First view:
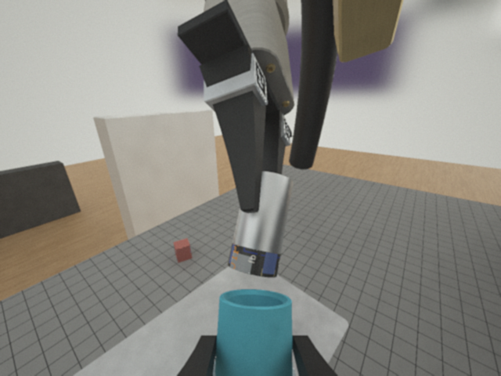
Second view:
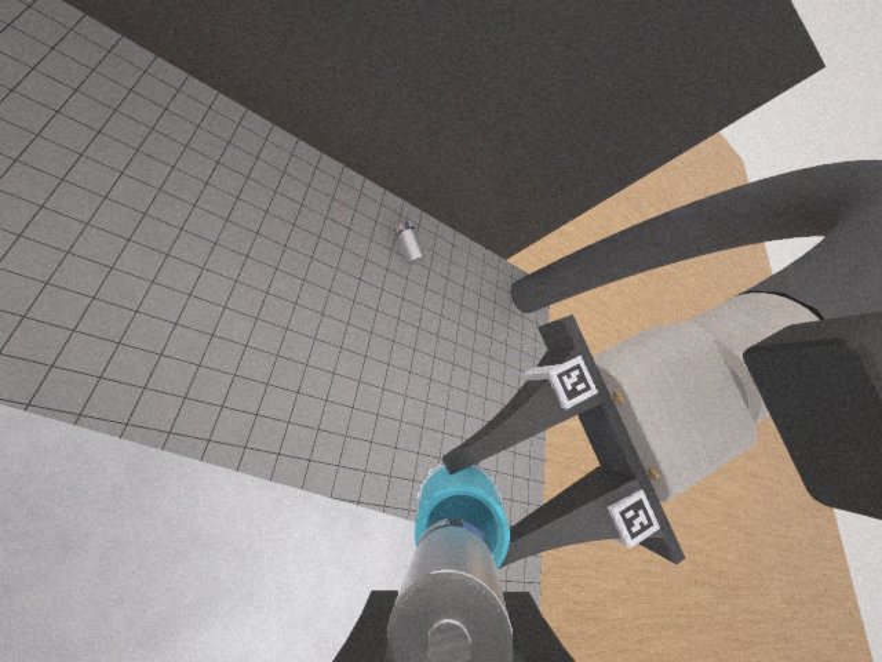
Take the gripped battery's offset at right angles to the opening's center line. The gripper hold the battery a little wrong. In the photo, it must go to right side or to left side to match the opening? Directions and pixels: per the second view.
Right side
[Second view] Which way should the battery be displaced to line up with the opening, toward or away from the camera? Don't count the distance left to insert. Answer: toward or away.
toward
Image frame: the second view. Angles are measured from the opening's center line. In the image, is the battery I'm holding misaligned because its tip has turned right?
Yes
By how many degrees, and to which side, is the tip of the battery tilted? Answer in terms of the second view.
1.6° to the right
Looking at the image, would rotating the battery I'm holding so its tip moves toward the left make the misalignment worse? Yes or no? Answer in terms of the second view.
No
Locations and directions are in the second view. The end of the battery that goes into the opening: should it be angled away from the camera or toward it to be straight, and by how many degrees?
Toward the camera, 9.8°
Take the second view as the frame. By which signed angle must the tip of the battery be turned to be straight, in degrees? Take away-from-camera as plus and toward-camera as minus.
-9.8°
